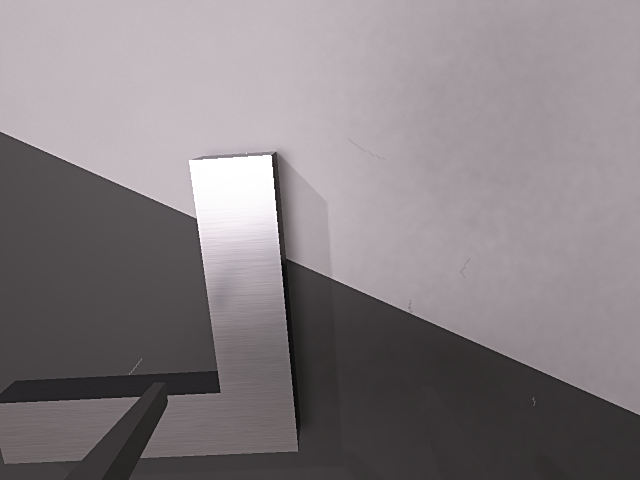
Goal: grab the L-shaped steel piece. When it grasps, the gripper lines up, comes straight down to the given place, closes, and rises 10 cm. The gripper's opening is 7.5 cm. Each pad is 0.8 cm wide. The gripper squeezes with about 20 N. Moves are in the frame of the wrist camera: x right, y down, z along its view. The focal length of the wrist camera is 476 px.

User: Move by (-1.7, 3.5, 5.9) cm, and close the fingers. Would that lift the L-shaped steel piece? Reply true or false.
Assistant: false

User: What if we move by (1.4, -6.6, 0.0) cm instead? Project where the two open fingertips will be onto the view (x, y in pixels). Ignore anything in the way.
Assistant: (215, 168) and (469, 169)

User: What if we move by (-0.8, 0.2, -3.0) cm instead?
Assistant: (91, 443) and (414, 449)

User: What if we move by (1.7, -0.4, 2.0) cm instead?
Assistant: (235, 360) and (457, 363)
